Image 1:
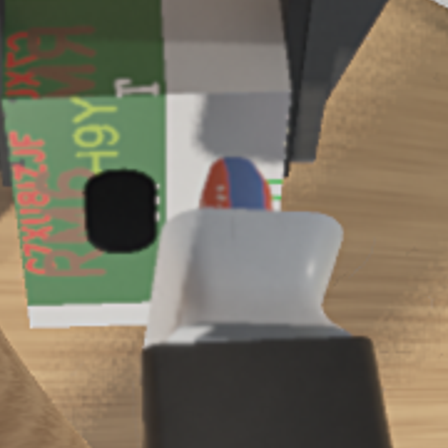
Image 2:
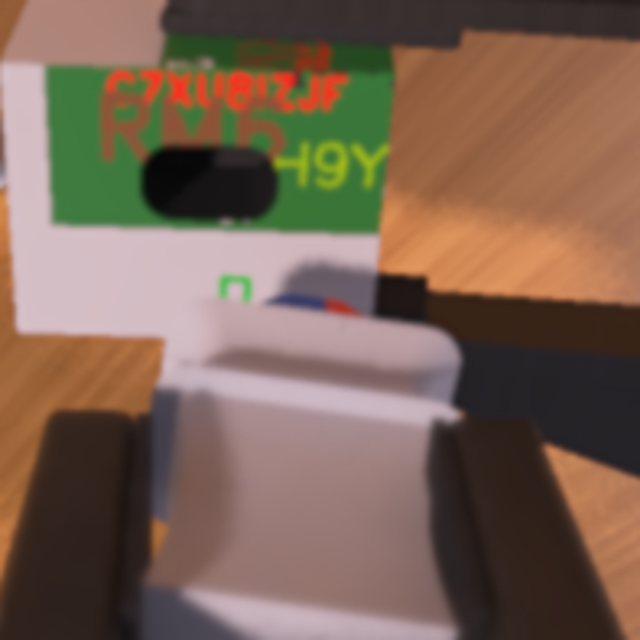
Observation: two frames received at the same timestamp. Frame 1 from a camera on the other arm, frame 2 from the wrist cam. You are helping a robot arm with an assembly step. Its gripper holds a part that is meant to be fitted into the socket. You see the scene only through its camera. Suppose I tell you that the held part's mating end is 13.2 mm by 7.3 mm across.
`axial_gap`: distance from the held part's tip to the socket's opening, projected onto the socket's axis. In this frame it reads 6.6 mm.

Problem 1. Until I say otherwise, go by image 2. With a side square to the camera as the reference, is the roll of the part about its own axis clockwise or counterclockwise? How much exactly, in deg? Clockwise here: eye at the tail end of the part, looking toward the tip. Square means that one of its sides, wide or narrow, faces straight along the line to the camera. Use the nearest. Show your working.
Across its tip, its midline runs from [265, 311] to [352, 324]
Square to the camera, that would run from [265, 315] to [353, 320]
So it's rolled about 6° clockwise
Answer: Clockwise, 6°

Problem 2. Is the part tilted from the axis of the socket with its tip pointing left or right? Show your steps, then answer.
Tip at [309, 318]
30 mm back along its center line: [298, 482]
If it were straight, that would be at [313, 484]
The difference has a component of 15.5 px left
At about 11.46 px/mm, that's 15.5 / 11.46 = 1.4 mm
Its tail end leans asin(1.4 / 30) = 3° that way, so its tip points right
Answer: Right

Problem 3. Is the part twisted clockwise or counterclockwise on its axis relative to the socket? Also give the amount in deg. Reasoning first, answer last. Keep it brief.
Across its tip, its midline runs from [265, 311] to [352, 324]
Matched to the socket, that would run from [265, 315] to [353, 320]
So it's rolled about 6° clockwise
Answer: Clockwise, 6°

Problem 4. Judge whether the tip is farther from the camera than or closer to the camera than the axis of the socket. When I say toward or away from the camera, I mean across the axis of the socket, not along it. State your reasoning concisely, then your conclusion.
Image 2: tip at [309, 318], socket at [209, 184]
Image 1: tip at [229, 185], socket at [121, 212]
Let g be the gap along the axis, d the offset away from image 2's camera, and s the offset to the right in image 2
s ≈ 10.8 mm
In image 2 it looks 12.5 mm out along the axis: 0.4 g + 0.91 d - 0.08 s = 12.5
In image 1 it looks -2.5 mm out along the axis: 0.74 g - 0.01 d - 0.67 s = -2.5
Solving: g = 6.6 mm, d = 11.8 mm
Answer: Farther

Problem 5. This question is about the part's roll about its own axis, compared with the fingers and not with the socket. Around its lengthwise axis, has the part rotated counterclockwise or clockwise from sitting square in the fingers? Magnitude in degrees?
Clockwise, 6°
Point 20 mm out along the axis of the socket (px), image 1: [125, 352]
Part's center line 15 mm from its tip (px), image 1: [237, 300]
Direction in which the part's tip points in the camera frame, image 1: [-0.03, -0.84, 0.54]
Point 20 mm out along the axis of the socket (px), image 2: [200, 273]
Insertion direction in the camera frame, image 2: [0.07, -0.60, 0.80]
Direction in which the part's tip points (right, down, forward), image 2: [0.11, -0.59, 0.80]
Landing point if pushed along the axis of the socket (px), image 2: [308, 288]
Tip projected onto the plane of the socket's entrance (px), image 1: [225, 141]
